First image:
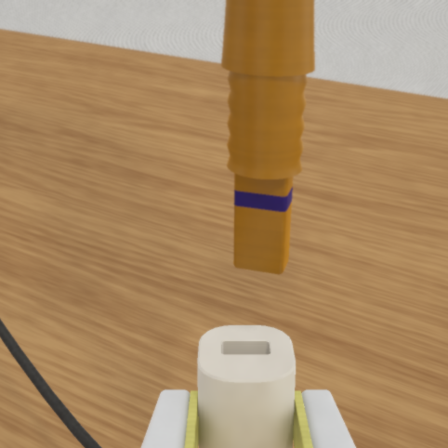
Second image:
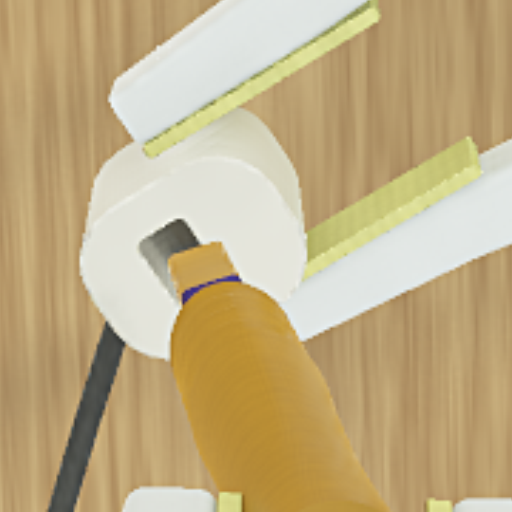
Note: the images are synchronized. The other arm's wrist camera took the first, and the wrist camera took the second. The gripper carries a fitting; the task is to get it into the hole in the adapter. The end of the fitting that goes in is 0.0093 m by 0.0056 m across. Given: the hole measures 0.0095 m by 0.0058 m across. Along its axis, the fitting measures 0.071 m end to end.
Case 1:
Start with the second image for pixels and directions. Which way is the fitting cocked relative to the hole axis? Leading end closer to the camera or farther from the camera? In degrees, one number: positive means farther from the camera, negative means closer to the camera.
5
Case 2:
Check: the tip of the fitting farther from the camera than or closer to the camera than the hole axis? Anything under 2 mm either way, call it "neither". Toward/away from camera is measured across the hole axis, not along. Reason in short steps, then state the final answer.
The second image: leading end at (207, 292), hole at (183, 266)
The first image: leading end at (261, 264), hole at (245, 346)
Let g be the gap along the axis, d the offset away from the second image's camera, and s the offset to the right in the second image
s ≈ 2.4 mm
In the second image it looks 2.3 mm out along the axis: 0.35 g + 0.94 d - 0.02 s = 2.3
In the first image it looks 14.9 mm out along the axis: 0.88 g + 0.26 d - 0.39 s = 14.9
Solving: g = 19.4 mm, d = -4.7 mm
Answer: Closer
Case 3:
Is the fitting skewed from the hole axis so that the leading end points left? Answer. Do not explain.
Yes
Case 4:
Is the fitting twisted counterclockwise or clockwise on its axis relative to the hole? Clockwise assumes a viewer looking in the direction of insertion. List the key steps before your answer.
Across its leading end, its midline runs from (180, 300) to (233, 283)
Matched to the hole, that would run from (183, 307) to (230, 276)
So it's rolled about 17° clockwise
Answer: Clockwise
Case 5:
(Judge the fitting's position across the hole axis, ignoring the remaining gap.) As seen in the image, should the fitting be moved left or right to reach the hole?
Left
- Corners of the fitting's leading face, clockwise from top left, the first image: (241, 253), (288, 260), (281, 275), (233, 267)
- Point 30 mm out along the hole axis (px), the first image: (247, 201)
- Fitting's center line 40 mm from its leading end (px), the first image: (268, 40)
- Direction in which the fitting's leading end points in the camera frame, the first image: [0.00, 0.89, 0.46]
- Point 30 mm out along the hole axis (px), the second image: (177, 383)
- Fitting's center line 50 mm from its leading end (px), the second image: (292, 485)
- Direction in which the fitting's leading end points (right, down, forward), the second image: [-0.14, -0.18, 0.97]
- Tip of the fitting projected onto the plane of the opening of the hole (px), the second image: (208, 224)
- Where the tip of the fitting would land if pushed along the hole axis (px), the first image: (259, 358)
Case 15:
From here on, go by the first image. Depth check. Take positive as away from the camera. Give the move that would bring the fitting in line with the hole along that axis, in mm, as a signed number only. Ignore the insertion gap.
+4.6
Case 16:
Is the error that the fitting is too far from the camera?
No
